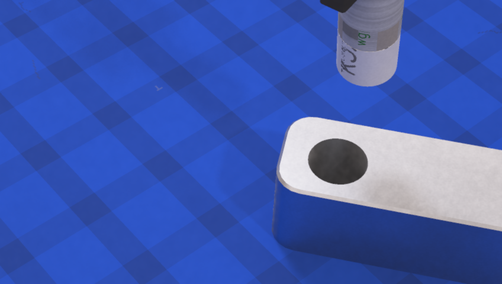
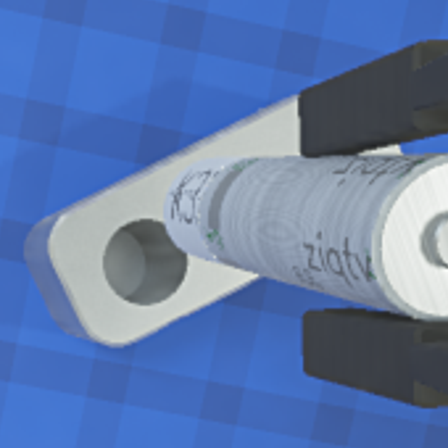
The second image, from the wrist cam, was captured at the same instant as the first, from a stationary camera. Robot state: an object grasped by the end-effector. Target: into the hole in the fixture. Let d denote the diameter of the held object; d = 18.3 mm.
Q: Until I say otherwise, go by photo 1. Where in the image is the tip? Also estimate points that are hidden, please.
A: (366, 63)
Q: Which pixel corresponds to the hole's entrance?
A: (337, 161)
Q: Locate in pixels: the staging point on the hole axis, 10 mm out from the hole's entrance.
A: (340, 140)
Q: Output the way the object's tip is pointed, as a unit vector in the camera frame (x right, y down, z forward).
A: [0.04, 0.57, 0.82]
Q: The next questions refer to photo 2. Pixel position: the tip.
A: (212, 208)
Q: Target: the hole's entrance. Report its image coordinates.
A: (145, 262)
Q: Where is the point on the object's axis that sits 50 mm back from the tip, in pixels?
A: (373, 229)
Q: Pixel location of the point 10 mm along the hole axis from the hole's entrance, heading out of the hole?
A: (160, 261)
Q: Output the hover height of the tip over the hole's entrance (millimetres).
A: 37.8 mm
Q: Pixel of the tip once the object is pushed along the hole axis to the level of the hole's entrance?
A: (145, 222)
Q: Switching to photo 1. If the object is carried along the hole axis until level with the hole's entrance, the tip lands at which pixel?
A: (353, 144)
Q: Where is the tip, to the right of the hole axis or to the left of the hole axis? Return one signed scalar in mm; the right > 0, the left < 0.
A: 4.1
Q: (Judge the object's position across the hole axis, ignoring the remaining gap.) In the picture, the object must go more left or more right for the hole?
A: More left
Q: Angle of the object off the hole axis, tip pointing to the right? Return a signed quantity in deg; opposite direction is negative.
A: 3
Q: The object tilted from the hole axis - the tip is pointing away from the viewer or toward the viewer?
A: away
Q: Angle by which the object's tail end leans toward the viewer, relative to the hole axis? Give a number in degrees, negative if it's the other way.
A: 7
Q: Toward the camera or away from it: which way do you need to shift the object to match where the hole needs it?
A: Toward
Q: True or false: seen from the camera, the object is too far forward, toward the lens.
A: False
